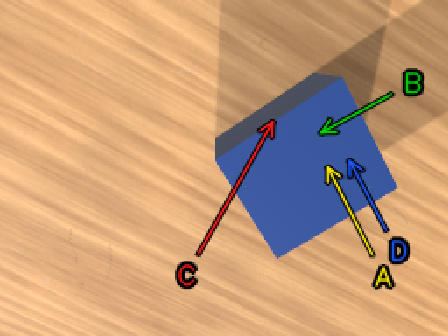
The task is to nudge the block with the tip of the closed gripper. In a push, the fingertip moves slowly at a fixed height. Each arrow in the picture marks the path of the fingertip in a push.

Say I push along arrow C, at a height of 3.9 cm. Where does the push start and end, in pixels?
From (198, 254) to (272, 121)

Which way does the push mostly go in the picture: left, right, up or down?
up

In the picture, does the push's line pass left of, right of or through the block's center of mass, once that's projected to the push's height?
Left of it

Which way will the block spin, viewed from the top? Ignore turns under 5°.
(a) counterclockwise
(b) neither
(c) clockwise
c
